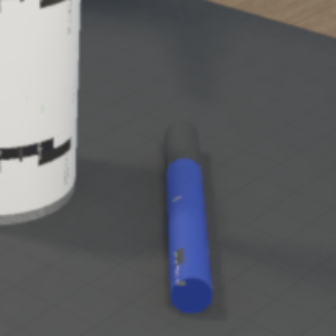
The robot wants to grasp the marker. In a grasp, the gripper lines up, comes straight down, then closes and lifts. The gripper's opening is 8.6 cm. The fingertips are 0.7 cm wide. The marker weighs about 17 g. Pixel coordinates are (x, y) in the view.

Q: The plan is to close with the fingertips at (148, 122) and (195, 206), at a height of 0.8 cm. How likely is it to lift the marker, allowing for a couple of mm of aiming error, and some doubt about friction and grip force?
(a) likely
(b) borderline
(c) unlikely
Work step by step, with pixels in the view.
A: Way in: a finger hits the marker at (187, 192).
Answer: c
